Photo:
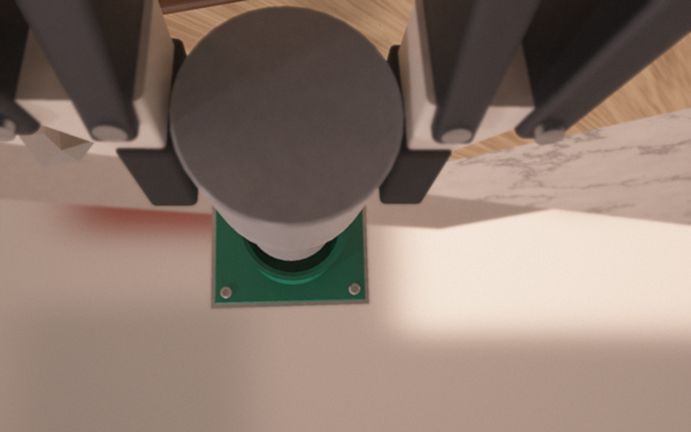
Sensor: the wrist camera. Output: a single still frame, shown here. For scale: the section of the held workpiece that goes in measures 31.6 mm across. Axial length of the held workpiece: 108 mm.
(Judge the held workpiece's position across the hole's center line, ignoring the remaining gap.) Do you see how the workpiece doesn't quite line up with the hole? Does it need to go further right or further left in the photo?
It needs to go further right.
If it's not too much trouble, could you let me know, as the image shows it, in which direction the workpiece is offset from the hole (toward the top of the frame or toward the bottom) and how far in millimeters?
Toward the top of the frame, 1.3 mm
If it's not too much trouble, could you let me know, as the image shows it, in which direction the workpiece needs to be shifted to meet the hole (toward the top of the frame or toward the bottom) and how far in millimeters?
Toward the bottom of the frame, 1.3 mm
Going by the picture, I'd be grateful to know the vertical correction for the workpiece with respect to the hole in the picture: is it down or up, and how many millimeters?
Down, 1.3 mm
